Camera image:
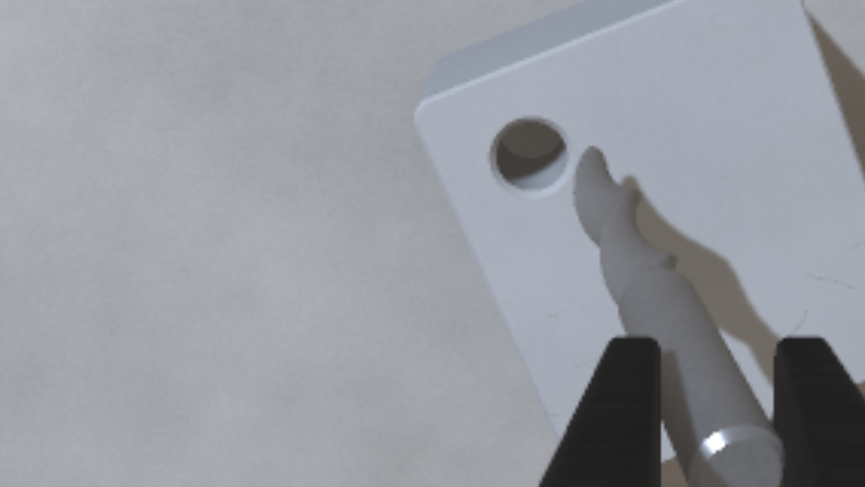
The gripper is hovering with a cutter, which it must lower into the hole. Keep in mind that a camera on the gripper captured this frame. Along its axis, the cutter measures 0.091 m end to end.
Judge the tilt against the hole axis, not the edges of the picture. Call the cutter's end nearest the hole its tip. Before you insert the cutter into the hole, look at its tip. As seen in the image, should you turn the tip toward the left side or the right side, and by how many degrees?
The right side, 6 degrees
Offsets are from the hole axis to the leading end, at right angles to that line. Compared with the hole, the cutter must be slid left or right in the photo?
Left
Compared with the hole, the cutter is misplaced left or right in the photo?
Right
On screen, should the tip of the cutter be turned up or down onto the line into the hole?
down
